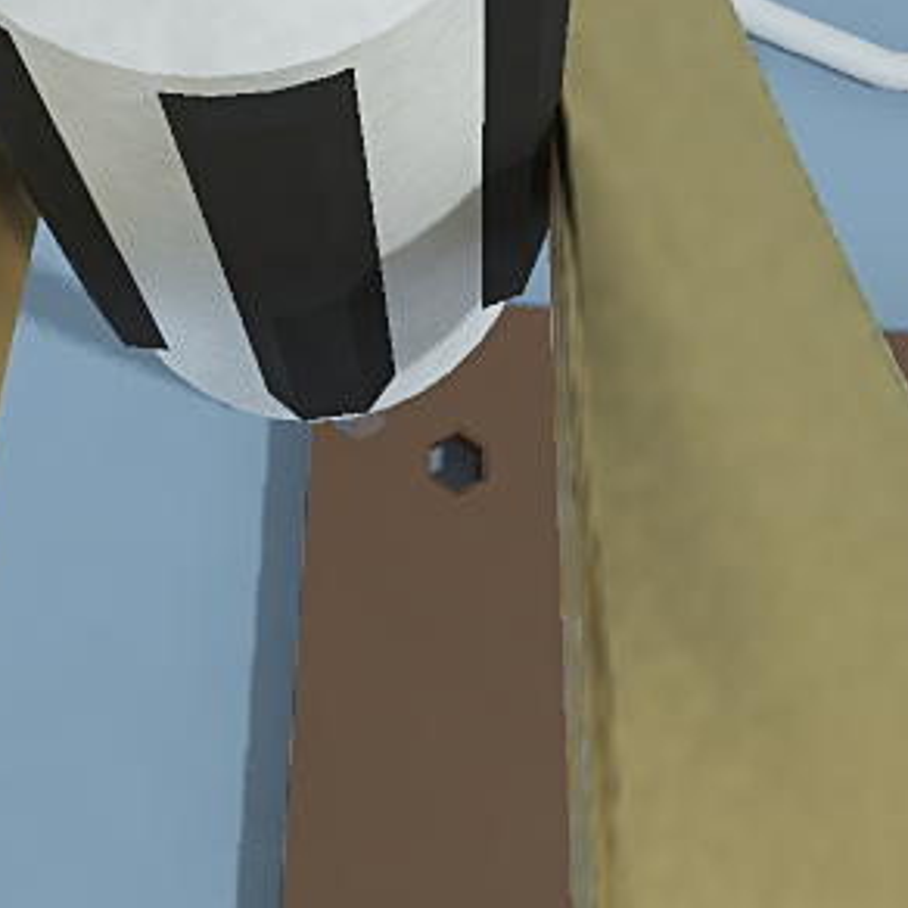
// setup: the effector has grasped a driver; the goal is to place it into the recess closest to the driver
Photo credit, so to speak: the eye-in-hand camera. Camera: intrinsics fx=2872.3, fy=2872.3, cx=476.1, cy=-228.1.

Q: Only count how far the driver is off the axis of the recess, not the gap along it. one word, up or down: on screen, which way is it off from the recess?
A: up
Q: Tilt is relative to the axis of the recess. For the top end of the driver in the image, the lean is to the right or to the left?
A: left
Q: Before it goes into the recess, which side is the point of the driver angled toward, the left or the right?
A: It's angled toward the right.
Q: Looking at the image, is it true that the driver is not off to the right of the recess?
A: Yes
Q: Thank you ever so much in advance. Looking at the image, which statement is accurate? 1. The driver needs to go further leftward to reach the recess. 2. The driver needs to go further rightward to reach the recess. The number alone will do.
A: 2
